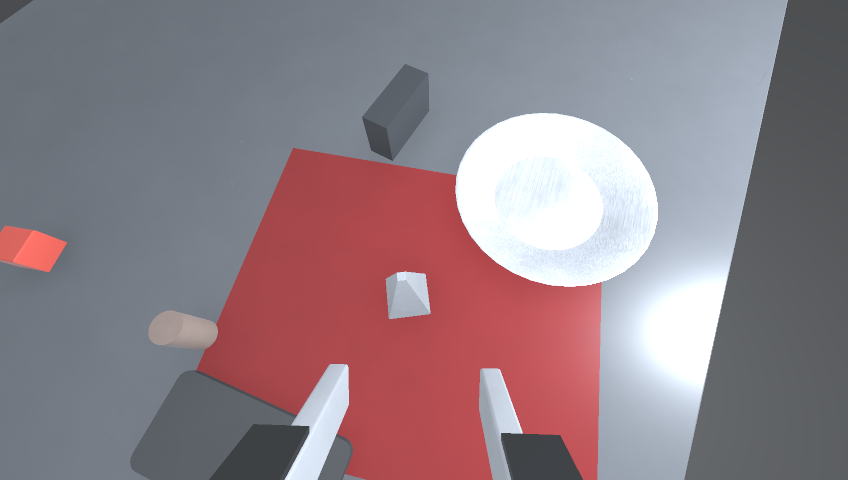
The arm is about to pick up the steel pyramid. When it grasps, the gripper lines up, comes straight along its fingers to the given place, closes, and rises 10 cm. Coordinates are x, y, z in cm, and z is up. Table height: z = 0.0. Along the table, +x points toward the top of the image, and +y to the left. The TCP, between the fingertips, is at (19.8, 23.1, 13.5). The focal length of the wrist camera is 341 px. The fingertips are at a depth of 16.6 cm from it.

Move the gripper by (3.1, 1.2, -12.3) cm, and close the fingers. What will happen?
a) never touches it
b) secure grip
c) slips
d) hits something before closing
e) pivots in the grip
a

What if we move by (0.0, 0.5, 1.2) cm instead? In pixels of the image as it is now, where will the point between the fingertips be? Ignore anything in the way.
(400, 388)

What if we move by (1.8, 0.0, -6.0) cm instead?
(418, 356)
